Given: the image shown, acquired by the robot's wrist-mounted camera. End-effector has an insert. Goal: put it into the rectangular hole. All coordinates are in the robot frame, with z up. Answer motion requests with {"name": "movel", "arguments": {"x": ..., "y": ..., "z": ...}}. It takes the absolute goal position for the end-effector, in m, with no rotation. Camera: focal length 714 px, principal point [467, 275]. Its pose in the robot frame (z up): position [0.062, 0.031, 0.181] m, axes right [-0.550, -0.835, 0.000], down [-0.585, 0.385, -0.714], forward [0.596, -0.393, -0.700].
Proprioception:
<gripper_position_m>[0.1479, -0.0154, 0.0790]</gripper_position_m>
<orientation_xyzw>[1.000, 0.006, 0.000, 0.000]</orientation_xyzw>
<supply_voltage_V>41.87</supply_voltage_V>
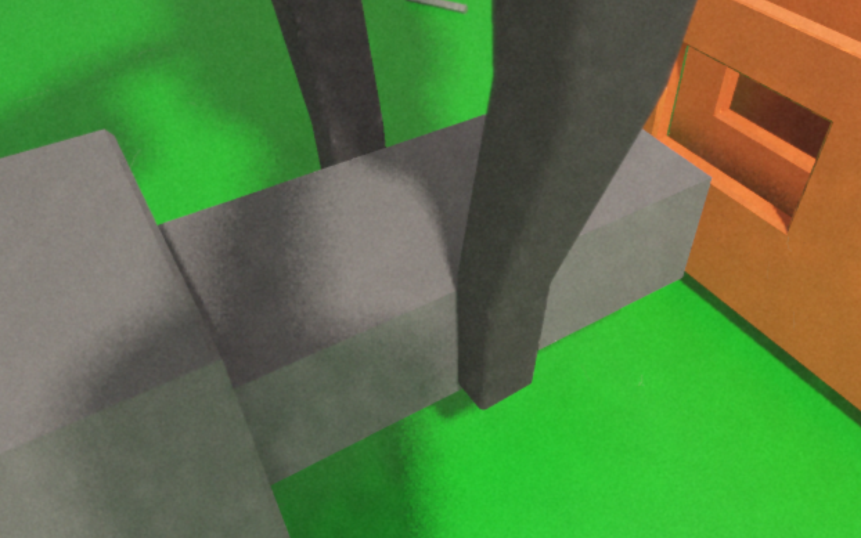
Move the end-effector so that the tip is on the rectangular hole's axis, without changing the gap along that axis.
{"name": "movel", "arguments": {"x": 0.1470, "y": -0.0154, "z": 0.0800}}
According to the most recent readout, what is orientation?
[1.000, 0.006, 0.000, 0.000]
